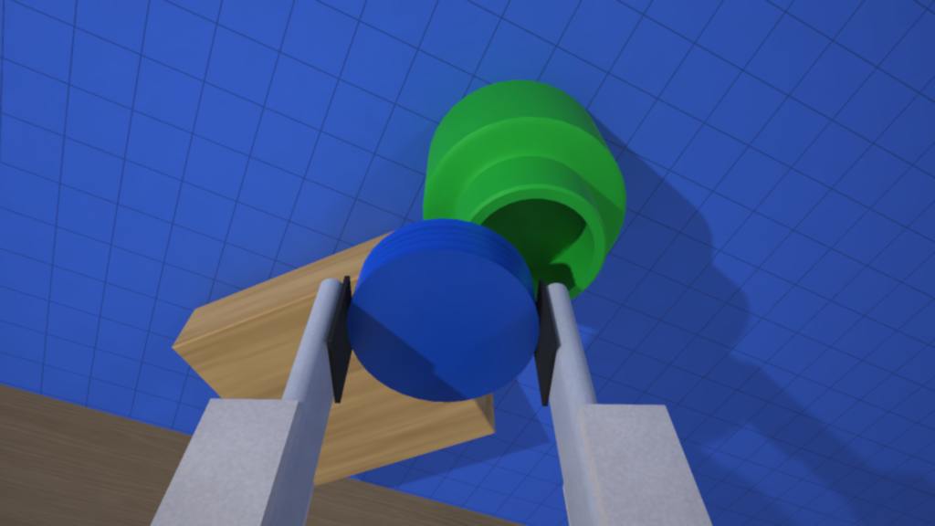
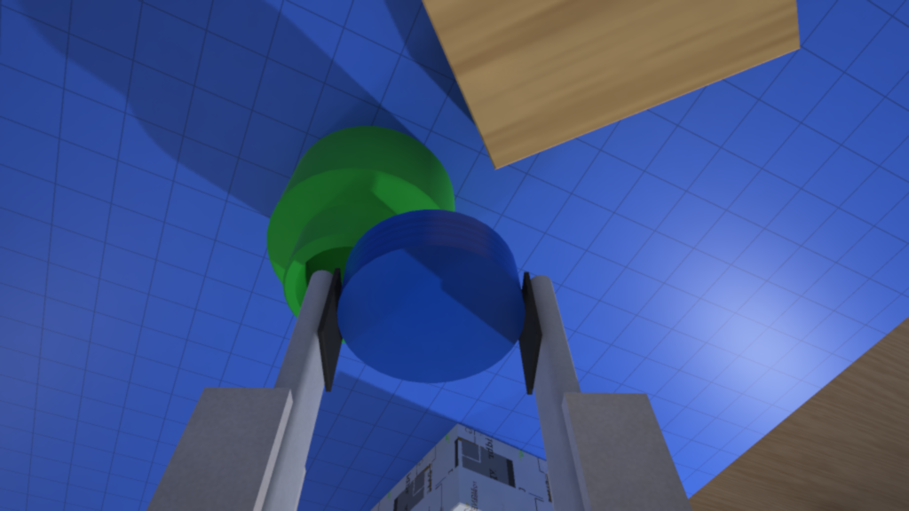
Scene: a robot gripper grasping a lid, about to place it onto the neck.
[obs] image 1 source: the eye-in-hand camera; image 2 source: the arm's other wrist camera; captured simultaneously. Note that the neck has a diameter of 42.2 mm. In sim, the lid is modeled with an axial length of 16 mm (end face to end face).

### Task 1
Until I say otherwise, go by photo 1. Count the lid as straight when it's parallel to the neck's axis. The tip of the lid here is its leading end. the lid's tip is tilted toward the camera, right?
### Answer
no

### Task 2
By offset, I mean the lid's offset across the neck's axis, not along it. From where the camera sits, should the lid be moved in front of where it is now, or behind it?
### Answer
in front

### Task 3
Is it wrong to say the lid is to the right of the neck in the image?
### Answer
Yes

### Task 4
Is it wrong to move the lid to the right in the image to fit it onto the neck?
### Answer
No
